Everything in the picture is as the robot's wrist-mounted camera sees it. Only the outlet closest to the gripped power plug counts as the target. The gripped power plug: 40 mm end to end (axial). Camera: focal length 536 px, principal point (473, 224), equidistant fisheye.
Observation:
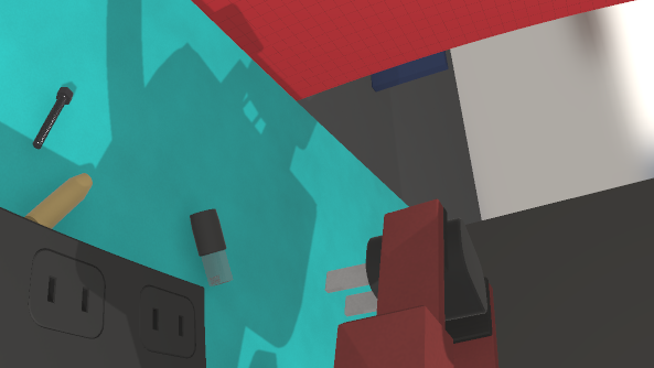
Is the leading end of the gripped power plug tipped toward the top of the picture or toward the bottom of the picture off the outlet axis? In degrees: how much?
1° up
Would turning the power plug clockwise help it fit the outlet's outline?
No.
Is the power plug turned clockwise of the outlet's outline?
Yes.
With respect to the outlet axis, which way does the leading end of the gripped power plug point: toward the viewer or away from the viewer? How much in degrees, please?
3° toward
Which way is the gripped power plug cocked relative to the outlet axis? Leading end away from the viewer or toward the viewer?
Toward
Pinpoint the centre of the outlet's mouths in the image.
(168, 322)
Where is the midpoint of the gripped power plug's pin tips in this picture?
(336, 294)
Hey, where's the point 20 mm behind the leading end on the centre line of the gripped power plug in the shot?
(402, 281)
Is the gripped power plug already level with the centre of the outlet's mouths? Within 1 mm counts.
No
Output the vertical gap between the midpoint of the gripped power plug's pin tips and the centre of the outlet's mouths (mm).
68.3
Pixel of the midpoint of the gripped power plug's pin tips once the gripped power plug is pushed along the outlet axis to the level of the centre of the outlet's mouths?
(168, 330)
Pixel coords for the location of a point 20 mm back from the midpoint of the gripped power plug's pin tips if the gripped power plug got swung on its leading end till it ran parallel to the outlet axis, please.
(400, 280)
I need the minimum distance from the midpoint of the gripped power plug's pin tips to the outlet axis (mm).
2.8
